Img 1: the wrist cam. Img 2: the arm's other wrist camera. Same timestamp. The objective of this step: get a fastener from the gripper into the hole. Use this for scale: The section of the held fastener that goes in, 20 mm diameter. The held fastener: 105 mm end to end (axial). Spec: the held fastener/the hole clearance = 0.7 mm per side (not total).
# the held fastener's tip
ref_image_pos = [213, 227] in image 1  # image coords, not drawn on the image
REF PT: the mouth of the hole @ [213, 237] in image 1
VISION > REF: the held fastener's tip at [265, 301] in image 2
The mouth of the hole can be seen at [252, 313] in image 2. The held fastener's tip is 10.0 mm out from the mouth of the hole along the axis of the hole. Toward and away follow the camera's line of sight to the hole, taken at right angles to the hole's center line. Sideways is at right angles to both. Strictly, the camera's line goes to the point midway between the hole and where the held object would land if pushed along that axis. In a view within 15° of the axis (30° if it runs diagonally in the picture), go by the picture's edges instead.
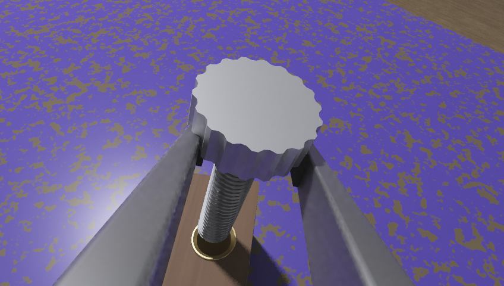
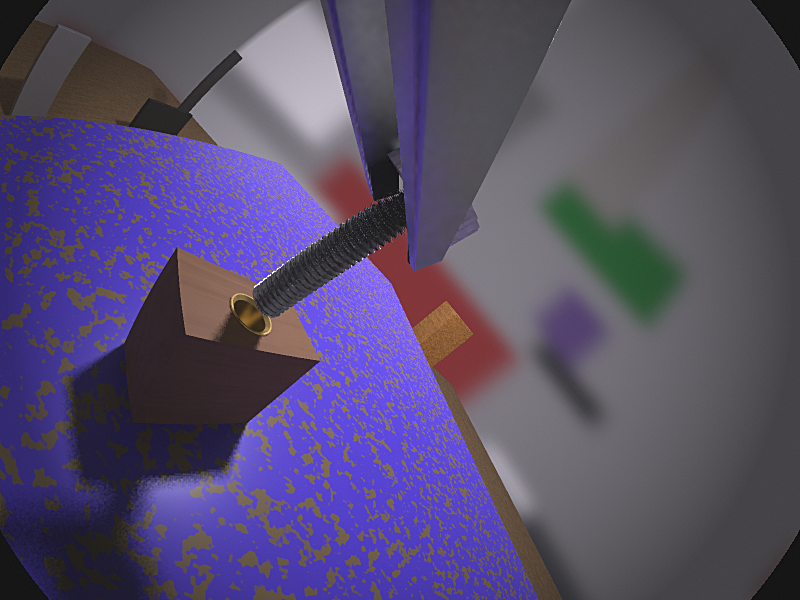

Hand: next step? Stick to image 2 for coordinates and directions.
Swing the fastener's top 8° up in the image and 8° away from the camera, pivoting on its bottom. Move the fastener 1.1 mm up in the image and 1.0 mm toward the camera. Then slide it straight in.

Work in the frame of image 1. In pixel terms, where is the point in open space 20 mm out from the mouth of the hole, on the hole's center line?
[212, 222]

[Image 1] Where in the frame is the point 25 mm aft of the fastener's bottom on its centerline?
[221, 207]

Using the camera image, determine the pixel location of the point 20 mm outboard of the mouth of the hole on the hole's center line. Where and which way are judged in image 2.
[275, 288]

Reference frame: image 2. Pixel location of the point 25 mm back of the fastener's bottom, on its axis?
[300, 276]

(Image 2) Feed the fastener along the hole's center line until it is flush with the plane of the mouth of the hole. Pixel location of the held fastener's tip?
[254, 314]

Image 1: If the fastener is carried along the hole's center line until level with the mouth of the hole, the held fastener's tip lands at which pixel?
[214, 235]
